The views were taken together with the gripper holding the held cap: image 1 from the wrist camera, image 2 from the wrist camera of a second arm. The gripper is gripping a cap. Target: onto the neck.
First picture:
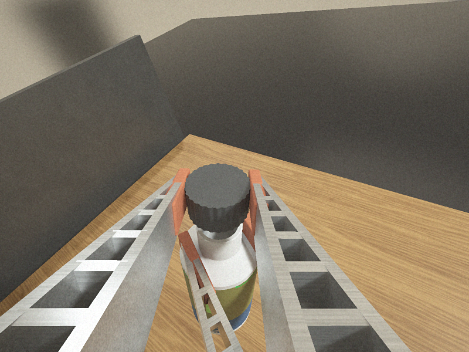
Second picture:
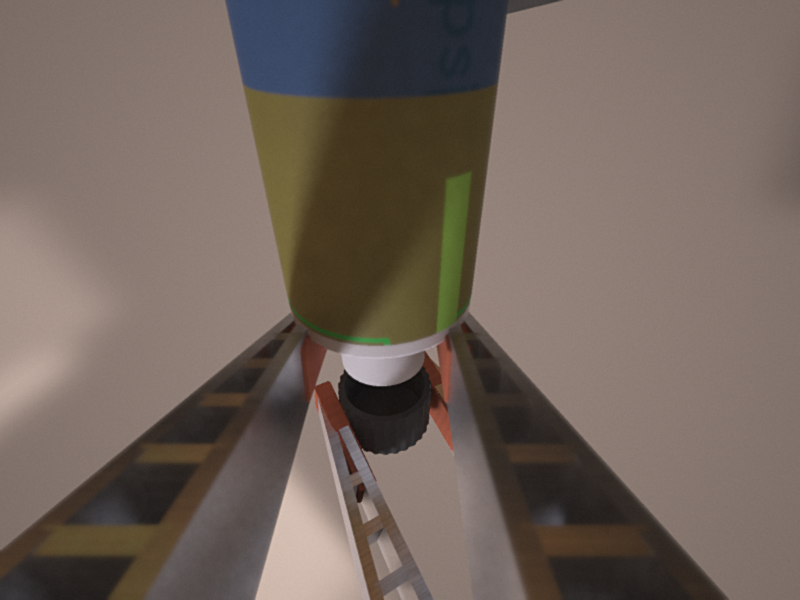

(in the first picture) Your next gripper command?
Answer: It's lined up and straight, so guide it straight on.
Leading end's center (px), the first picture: [218, 207]
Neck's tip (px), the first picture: [219, 223]
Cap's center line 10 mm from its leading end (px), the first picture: [218, 191]
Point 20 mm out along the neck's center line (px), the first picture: [218, 192]
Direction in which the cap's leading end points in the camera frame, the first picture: [-0.03, 0.76, 0.65]
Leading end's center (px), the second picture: [384, 383]
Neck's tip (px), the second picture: [383, 356]
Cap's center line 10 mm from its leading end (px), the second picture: [385, 406]
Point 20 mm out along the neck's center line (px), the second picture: [385, 406]
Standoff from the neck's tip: 10.5 mm
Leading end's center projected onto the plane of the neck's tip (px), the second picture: [383, 355]
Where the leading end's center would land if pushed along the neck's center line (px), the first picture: [219, 223]
